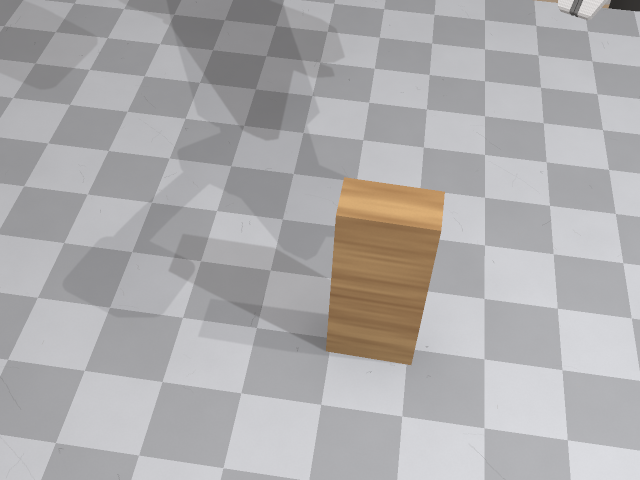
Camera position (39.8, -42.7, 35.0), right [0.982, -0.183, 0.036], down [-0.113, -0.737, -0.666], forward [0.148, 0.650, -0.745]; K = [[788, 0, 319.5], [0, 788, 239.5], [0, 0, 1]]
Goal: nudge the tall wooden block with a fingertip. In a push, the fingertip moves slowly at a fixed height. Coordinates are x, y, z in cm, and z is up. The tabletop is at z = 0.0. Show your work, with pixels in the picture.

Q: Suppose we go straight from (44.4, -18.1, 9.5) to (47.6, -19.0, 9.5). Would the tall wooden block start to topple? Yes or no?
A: Center of mass: (380, 278)
Path: (300, 203) to (374, 209)
The push is 9.5 cm up, and the edge of the base is 2.3 cm past the center of mass.
Tipping takes table friction over about 0.2, and most tables have more.
Answer: Yes
